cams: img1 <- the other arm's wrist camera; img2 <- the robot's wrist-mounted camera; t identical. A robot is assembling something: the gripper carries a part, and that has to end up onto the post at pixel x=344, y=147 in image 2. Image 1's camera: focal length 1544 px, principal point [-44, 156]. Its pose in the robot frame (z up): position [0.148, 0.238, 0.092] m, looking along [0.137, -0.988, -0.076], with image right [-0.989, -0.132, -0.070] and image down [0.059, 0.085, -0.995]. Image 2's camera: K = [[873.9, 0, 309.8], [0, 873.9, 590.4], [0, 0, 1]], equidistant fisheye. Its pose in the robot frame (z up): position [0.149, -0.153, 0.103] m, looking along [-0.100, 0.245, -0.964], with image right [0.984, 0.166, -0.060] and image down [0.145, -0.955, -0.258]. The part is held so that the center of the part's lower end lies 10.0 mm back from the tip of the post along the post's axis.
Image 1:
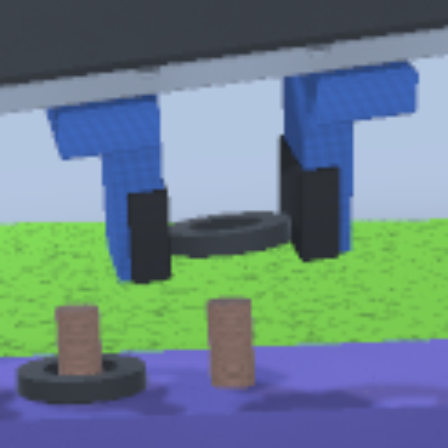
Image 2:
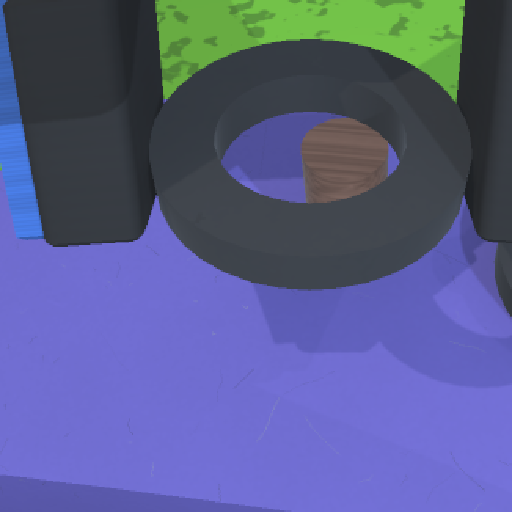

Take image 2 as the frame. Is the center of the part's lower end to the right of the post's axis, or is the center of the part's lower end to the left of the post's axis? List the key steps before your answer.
Bottom at [310, 171], post at [344, 147]
Gap along the axis ≈ 10.0 mm
Pushed straight on, it lands at [316, 237]
Its miss has a component of 33.7 px to the left
Scale that way ≈ 9.74 px/mm
Offset = 33.7 / 9.74 = 3.5 mm
Final answer: left

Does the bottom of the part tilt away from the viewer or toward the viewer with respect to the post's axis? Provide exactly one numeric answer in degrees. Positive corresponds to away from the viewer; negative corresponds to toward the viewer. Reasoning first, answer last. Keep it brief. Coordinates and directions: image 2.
If it were straight, the part would be seen about 43° from end-on
It's seen about 44° from end-on
Its top leans 44 - 43 = 1° away from the viewer, so its bottom points toward the viewer
Final answer: -1

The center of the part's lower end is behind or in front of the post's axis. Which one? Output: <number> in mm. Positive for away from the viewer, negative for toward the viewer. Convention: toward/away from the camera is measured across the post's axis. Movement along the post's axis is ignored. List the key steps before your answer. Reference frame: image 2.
Image 2: bottom at [310, 171], post at [344, 147]
Image 1: bottom at [227, 244], post at [228, 300]
Let g be the gap along the axis, d the offset away from image 2's camera, and s the offset to the right in image 2
s ≈ -3.5 mm
In image 2 it looks -2.1 mm out along the axis: 0.69 g + 0.72 d + 0.02 s = -2.1
In image 1 it looks 12.1 mm out along the axis: 0.98 g - 0.17 d - 0.04 s = 12.1
Solving: g = 10.0 mm, d = -12.4 mm
Final answer: -12.4

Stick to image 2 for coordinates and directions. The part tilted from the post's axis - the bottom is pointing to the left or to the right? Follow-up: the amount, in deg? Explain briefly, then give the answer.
Bottom at [310, 171]
10 mm back along its center line: [310, 89]
If it were straight, that would be at [302, 91]
The difference has a component of 7.6 px to the right
At about 12.41 px/mm, that's 7.6 / 12.41 = 0.6 mm
Its top leans asin(0.6 / 10) = 3° that way, so its bottom points to the left
Final answer: 3 deg left
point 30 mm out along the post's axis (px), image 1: [220, 158]
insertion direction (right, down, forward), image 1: [0.07, 0.99, 0.08]
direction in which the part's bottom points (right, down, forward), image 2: [0.00, 0.28, 0.96]
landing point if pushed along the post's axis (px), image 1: [230, 290]

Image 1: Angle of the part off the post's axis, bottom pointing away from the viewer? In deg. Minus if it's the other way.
2

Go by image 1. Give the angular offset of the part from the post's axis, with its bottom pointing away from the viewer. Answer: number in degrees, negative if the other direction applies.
2

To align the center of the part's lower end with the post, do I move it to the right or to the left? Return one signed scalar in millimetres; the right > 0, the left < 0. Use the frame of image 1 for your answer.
-0.5

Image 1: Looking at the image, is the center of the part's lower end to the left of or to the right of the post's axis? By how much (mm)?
0.5 mm right
